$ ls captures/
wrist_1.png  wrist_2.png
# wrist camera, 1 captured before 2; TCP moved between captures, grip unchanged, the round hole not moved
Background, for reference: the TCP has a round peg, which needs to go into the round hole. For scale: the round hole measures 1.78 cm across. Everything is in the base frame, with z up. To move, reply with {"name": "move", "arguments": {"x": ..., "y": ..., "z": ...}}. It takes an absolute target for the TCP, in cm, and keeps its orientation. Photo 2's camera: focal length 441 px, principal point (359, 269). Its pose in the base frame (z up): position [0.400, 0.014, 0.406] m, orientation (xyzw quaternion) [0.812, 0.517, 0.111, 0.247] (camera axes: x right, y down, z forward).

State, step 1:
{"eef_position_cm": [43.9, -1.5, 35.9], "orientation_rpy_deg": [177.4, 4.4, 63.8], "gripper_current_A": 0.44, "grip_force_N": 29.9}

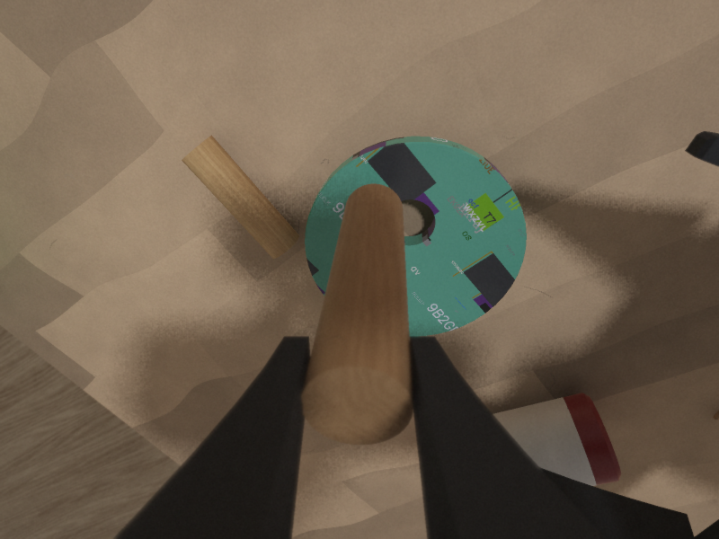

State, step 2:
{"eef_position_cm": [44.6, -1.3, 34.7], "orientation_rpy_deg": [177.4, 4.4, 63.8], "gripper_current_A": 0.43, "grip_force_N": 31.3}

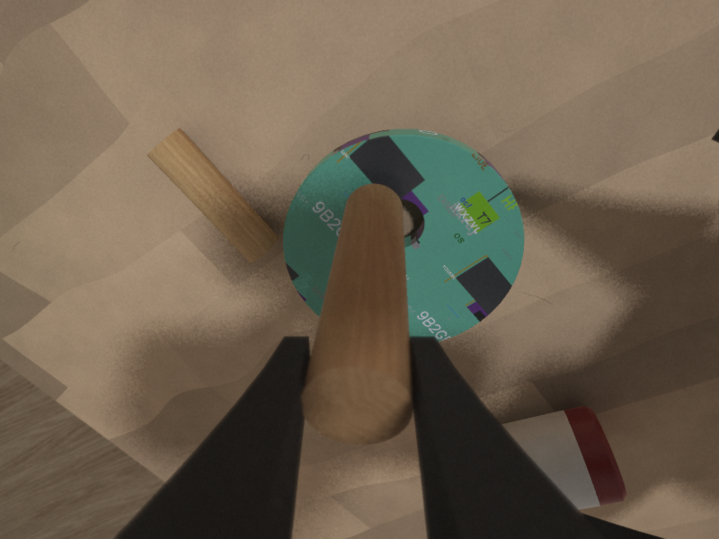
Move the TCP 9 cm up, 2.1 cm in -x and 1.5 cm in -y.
{"name": "move", "arguments": {"x": 42.5, "y": -2.8, "z": 43.7}}
